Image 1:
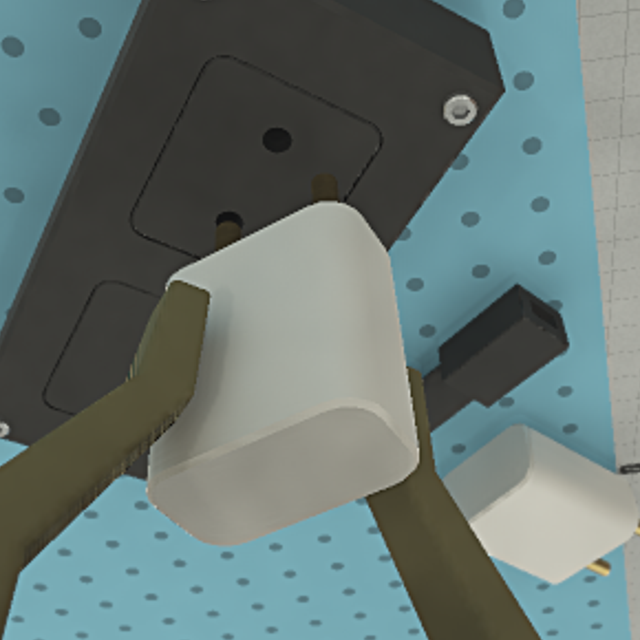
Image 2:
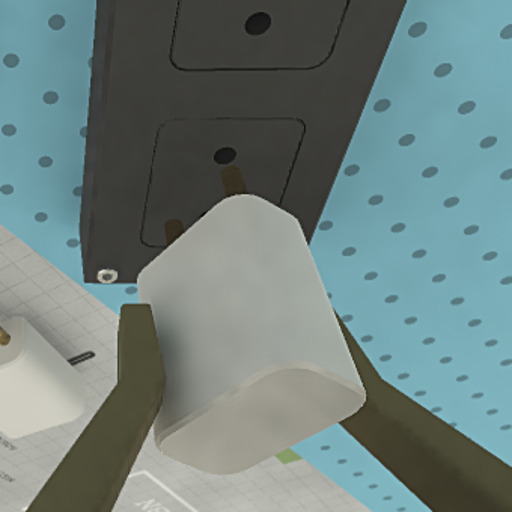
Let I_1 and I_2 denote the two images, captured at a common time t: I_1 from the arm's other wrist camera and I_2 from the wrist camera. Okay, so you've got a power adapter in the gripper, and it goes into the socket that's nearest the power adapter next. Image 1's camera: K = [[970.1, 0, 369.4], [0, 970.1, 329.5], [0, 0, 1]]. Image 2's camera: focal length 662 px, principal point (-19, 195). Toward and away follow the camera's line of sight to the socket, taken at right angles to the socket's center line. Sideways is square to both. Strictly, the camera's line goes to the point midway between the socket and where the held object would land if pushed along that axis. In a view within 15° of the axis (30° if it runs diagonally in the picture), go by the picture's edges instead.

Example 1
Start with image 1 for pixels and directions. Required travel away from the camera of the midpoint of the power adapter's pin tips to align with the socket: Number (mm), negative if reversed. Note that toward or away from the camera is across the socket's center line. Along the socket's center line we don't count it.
-2
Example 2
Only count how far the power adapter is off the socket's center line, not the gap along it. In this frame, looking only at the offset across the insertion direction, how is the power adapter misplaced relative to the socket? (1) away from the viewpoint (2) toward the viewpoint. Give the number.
1
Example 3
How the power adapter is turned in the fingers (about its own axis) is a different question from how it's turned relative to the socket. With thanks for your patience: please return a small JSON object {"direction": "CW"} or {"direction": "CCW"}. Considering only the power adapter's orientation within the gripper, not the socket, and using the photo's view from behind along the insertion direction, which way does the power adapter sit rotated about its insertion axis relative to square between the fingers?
{"direction": "CW"}
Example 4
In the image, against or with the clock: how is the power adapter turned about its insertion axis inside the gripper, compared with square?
with the clock
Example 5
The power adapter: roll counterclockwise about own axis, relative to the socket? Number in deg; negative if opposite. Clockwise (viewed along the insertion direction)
-32
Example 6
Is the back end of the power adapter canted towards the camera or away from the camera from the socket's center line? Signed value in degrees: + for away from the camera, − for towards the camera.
1
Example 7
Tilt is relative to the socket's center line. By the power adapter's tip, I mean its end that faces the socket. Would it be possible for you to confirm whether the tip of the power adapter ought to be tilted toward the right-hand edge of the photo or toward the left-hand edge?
It ought to be tilted toward the right-hand edge.
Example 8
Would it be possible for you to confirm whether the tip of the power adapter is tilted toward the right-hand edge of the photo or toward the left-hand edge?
It is tilted toward the left-hand edge.
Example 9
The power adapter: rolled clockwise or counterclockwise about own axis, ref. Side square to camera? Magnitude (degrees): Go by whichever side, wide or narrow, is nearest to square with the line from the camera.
Counterclockwise, 31°
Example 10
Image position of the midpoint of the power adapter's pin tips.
(275, 206)
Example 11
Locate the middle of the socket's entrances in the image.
(252, 182)
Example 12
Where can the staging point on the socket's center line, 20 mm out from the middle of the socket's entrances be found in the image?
(246, 256)
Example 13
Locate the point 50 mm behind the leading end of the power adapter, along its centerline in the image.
(281, 437)
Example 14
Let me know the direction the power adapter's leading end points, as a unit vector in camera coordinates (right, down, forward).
[-0.08, -0.70, 0.71]
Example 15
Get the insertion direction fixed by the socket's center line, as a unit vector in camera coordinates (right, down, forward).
[-0.04, -0.68, 0.73]
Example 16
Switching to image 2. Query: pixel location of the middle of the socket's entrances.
(216, 188)
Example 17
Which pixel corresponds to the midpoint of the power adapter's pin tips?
(200, 199)
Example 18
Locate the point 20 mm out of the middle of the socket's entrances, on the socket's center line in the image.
(238, 249)
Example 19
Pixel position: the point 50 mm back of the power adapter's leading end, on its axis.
(245, 389)
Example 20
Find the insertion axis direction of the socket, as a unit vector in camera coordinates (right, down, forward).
[0.04, -0.65, 0.76]
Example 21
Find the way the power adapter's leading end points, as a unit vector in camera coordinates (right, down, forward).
[0.09, -0.65, 0.75]
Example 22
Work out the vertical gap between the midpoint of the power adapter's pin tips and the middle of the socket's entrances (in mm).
4 mm
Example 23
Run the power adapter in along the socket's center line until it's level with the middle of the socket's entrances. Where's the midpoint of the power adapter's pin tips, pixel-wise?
(197, 188)
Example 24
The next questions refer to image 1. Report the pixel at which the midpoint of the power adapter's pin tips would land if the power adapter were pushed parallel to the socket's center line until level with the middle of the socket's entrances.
(276, 192)
